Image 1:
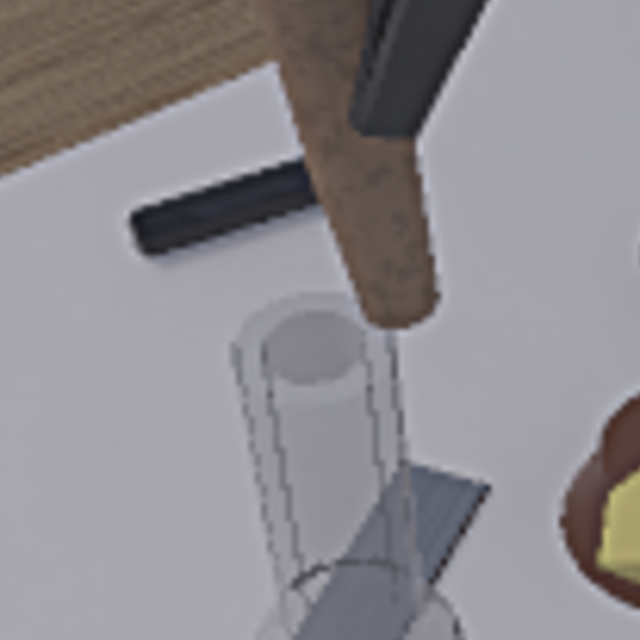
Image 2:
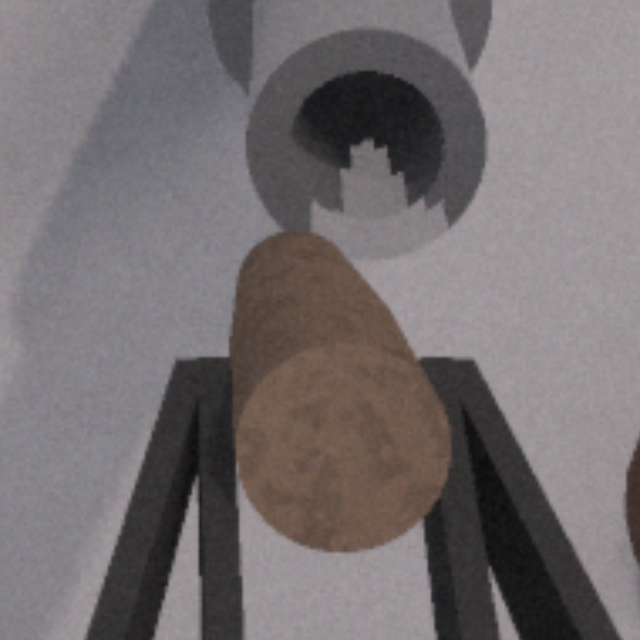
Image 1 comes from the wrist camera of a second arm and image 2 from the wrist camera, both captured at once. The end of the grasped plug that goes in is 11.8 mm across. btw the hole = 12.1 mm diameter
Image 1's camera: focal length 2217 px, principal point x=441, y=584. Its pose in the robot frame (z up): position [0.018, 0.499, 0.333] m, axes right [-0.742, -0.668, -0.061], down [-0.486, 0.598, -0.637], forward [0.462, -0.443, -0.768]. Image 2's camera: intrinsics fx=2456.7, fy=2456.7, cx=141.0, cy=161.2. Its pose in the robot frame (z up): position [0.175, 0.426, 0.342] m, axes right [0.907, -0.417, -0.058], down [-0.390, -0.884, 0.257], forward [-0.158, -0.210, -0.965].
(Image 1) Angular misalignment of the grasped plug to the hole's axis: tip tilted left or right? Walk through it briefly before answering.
Tip at x=400, y=302
30 mm back along its center line: x=344, y=87
If it were straight, that would be at x=378, y=85
The difference has a component of 34.3 px left
At about 9.83 px/mm, that's 34.3 / 9.83 = 3.5 mm
Its rear end leans asin(3.5 / 30) = 7° that way, so its tip points right
So: right
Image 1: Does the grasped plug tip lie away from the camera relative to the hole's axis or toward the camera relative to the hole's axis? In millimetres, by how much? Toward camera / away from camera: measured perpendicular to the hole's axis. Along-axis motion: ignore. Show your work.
Image 1: tip at x=400, y=302, hole at x=313, y=347
Image 2: tip at x=295, y=287, hole at x=366, y=146
Let g be the gap along the axis, d the offset away from image 1's camera, and s the offset to the right in image 1
s ≈ 10.4 mm
In image 1 it looks 3.6 mm out along the axis: 0.72 g + 0.69 d - 0.02 s = 3.6
In image 2 it looks -6.7 mm across the axis (right is positive): 0.91 d - 0.42 s = -6.7
Solving: g = 7.7 mm, d = -2.6 mm
So: toward, 2.6 mm
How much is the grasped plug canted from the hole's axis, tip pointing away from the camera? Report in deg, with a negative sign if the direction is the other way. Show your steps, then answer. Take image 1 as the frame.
If it were straight, the grasped plug would be seen about 47° from end-on
It's seen about 49° from end-on
Its rear end leans 49 - 47 = 2° away from the camera, so its tip points toward the camera
So: -2
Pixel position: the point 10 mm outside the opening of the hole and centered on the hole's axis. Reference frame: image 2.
x=370, y=180
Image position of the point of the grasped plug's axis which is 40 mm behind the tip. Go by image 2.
x=335, y=423
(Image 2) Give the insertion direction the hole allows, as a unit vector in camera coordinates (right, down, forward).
[0.06, -0.26, 0.96]
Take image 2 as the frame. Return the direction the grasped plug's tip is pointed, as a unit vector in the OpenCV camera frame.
[0.00, -0.15, 0.99]
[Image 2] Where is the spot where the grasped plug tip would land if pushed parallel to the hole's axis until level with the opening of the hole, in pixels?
x=294, y=258
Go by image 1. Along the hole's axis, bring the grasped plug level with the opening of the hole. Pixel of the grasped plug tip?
x=405, y=351
